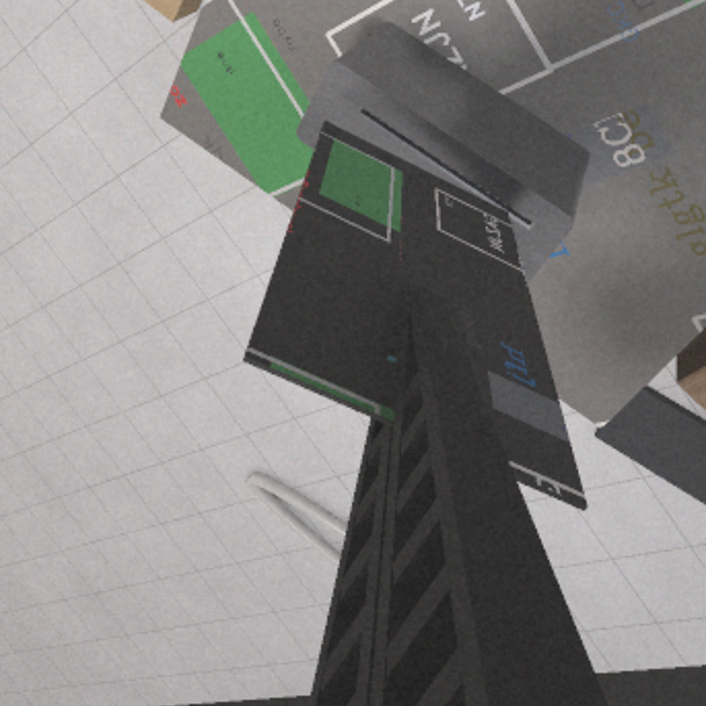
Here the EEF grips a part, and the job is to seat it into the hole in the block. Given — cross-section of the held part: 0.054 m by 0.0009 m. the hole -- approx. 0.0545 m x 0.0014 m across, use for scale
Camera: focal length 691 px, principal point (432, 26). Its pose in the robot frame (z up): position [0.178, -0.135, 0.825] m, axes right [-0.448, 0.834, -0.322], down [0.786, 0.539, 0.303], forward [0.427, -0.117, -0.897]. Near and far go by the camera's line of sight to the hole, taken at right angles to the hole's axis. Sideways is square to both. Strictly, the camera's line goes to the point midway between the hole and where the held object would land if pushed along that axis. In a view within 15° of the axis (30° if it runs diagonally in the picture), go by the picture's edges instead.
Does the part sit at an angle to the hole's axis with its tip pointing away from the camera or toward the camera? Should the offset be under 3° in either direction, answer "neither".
Away
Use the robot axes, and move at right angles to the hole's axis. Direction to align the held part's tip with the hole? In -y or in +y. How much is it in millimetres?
5.7 mm +y
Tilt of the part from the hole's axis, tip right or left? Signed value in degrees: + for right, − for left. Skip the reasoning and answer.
-15
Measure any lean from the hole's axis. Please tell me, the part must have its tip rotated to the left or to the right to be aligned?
To the right.
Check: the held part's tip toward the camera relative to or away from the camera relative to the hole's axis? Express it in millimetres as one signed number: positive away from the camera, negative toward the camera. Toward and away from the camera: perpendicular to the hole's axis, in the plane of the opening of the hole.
-0.2
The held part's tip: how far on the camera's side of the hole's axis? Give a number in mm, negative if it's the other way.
0.2
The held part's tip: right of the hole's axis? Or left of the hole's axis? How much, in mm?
5.7 mm left
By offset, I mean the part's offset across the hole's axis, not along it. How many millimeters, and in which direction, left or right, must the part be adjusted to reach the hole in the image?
5.7 mm, right
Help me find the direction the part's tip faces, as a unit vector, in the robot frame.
[0.24, -0.26, -0.93]
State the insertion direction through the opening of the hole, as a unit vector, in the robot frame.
[0.00, 0.00, -1.00]
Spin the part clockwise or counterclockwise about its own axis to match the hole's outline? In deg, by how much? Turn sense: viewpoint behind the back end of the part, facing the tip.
0°
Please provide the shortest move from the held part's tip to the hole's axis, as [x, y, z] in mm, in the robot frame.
[0.3, 5.7, 0.0]
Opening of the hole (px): (443, 167)
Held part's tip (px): (417, 167)
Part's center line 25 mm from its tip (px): (418, 216)
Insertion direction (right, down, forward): [0.32, -0.30, 0.90]
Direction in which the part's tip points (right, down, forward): [-0.03, -0.23, 0.97]
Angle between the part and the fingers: 0°
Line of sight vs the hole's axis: 35°
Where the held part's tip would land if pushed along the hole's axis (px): (426, 154)
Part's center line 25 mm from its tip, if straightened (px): (379, 221)
